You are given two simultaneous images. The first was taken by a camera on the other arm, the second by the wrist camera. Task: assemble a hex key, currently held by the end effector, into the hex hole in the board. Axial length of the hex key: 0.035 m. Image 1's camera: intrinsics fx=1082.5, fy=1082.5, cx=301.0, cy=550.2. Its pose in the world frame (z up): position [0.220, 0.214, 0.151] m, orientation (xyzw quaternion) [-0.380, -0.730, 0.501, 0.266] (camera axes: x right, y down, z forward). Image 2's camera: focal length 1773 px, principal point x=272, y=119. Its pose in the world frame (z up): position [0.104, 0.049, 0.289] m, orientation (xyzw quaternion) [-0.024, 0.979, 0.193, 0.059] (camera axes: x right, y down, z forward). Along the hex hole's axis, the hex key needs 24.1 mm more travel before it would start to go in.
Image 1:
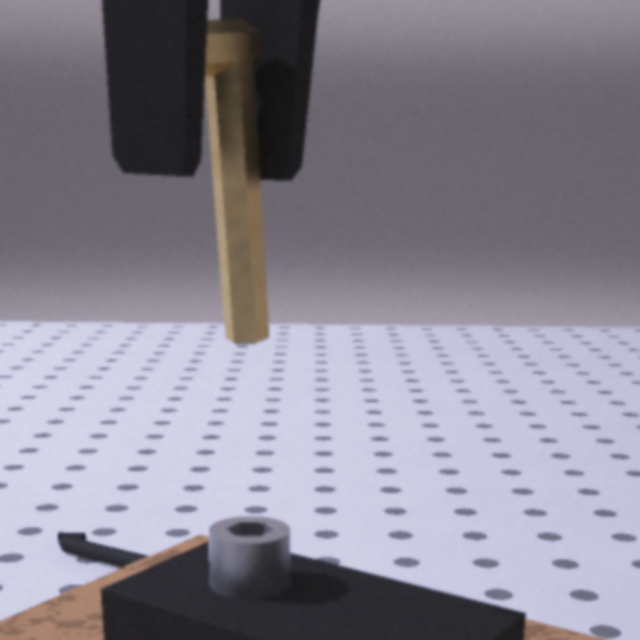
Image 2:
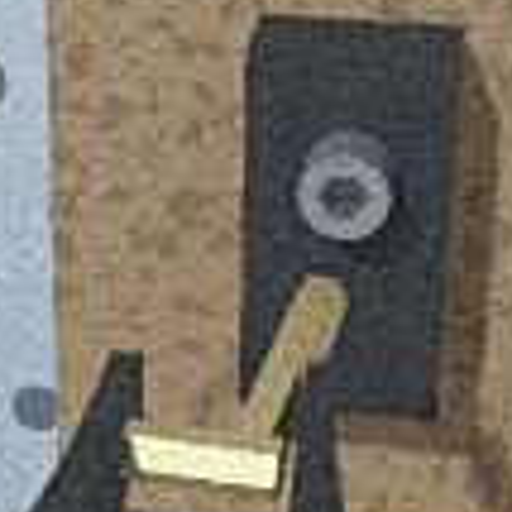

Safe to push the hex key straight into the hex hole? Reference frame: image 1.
Not yet. Swing the hex key's back end 3.3 degrees right and 4.6 degrees away from the camera, pivoting on its tip. Then slide it straight in.
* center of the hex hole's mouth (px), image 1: x=249, y=529
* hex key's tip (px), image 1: x=247, y=340
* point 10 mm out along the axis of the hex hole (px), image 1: x=248, y=453
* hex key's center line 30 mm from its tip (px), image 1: x=229, y=66
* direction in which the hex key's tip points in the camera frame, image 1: [0.05, 0.90, 0.43]
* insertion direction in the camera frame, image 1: [-0.01, 0.93, 0.36]
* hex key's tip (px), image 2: x=322, y=296
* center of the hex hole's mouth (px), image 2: x=343, y=198
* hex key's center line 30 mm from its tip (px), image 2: x=255, y=455
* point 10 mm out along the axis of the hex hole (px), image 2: x=335, y=236
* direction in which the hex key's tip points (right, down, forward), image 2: [0.22, -0.37, 0.90]
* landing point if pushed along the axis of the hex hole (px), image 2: x=343, y=198
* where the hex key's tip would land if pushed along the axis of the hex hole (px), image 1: x=249, y=529
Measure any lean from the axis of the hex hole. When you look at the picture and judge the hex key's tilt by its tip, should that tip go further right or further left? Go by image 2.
The tip should go further left.
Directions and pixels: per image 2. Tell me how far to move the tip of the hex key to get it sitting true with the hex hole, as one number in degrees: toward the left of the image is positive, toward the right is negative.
5.6°
